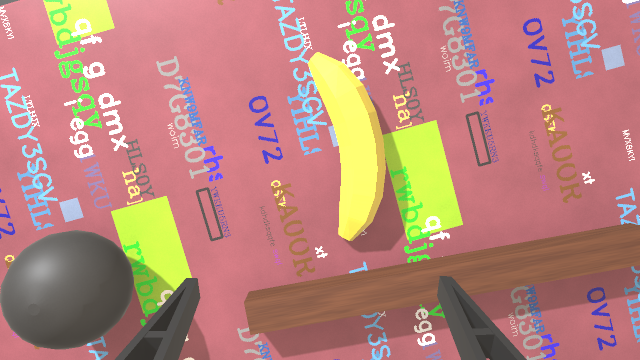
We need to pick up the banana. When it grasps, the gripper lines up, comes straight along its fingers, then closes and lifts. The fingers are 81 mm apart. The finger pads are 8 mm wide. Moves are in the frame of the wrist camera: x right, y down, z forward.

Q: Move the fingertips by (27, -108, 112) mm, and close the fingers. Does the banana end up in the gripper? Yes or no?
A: No

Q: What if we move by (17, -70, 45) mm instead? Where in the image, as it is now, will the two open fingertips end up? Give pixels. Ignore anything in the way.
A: (265, 105) and (447, 104)

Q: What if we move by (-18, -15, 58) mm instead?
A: (195, 226) and (366, 225)

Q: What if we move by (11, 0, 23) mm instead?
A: (245, 272) and (451, 271)

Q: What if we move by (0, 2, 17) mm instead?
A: (212, 281) and (425, 279)

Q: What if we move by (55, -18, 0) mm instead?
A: (360, 233) and (599, 231)

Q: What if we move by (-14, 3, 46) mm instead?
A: (196, 269) and (377, 267)

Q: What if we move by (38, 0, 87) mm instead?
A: (313, 247) and (463, 246)

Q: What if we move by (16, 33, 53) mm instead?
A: (266, 331) and (441, 329)
